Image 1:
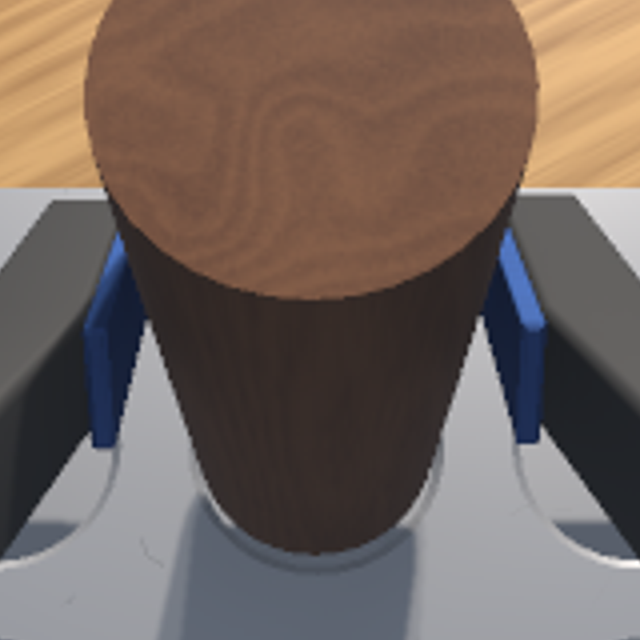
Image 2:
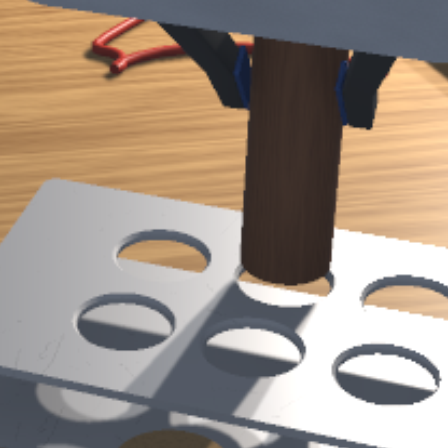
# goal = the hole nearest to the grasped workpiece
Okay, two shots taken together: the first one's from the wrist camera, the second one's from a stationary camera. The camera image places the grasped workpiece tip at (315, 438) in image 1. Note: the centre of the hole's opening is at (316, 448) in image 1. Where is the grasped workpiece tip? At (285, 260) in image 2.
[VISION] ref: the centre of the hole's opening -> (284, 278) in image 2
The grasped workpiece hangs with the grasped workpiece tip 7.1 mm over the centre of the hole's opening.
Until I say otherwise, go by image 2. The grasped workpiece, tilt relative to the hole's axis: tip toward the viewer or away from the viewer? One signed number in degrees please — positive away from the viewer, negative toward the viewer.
0
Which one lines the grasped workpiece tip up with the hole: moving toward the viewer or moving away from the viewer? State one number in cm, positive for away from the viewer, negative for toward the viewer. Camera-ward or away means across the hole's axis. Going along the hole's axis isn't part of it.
0.0
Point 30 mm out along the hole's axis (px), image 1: (315, 385)
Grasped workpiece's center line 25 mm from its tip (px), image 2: (290, 194)
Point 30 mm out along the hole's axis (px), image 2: (290, 199)
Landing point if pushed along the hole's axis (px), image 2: (283, 279)
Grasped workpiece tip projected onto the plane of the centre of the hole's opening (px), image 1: (315, 451)
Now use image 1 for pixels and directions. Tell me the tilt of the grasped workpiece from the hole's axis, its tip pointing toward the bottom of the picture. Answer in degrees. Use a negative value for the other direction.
0
